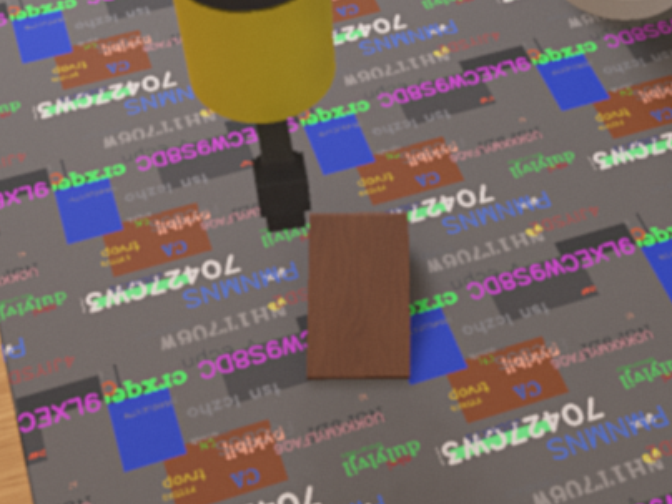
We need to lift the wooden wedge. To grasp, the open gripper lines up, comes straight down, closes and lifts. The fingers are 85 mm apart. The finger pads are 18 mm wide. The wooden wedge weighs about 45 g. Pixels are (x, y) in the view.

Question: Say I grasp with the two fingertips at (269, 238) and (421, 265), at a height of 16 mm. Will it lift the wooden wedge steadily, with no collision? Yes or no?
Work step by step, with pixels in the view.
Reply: Way in: clear.
The fingers overlap it by 11 mm from their tips.
Width at the pads: 59 mm
Once gripped, the pads press on it about 15° from head-on.
Weight: about 45 g
Center of mass: (359, 280), 14 mm horizontally from the middle of where it's gripped
The pads can hold that.
Answer: Yes
